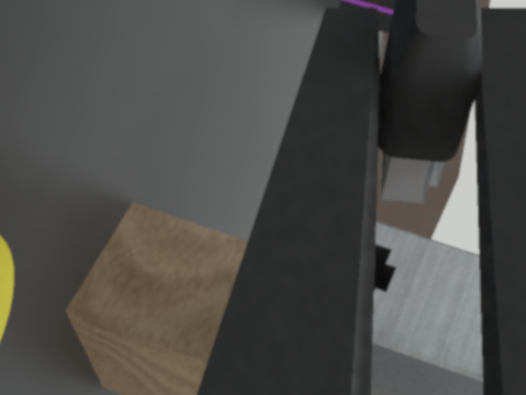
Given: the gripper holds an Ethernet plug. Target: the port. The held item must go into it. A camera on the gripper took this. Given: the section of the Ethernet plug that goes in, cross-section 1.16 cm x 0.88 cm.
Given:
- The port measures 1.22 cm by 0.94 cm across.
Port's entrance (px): (363, 270)
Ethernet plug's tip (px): (402, 171)
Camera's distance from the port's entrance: 20.8 cm
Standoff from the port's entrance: 0.041 m
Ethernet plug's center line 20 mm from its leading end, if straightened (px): (405, 94)
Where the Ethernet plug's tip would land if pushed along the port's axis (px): (398, 292)
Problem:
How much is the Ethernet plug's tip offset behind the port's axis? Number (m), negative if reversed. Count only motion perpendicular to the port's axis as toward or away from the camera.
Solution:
-0.005
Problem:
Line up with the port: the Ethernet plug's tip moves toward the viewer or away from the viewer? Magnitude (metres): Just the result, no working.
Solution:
Away, 0.005 m
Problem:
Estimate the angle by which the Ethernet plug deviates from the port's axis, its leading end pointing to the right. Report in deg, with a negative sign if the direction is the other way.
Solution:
-7
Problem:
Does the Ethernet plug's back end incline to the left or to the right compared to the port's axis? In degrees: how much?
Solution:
Right, 7°
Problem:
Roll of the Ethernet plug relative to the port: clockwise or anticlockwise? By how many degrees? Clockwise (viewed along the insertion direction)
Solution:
Anticlockwise, 19°
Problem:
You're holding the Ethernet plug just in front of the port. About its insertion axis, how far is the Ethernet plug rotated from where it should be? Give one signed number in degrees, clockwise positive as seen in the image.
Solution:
-19°
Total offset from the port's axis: 0.008 m
